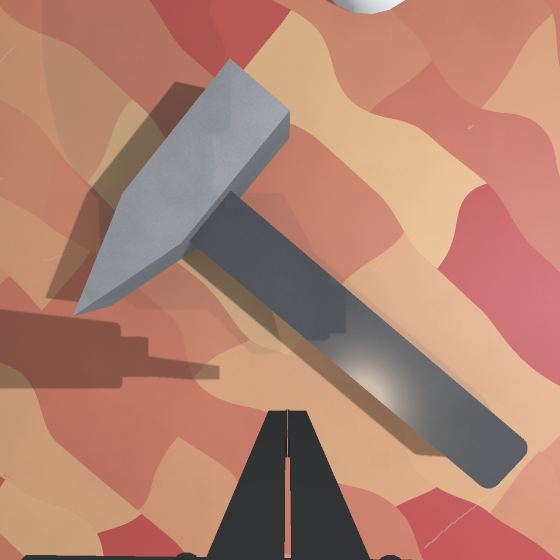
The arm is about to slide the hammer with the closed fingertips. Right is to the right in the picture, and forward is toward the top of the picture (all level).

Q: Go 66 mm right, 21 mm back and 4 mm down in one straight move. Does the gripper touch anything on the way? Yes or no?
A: No
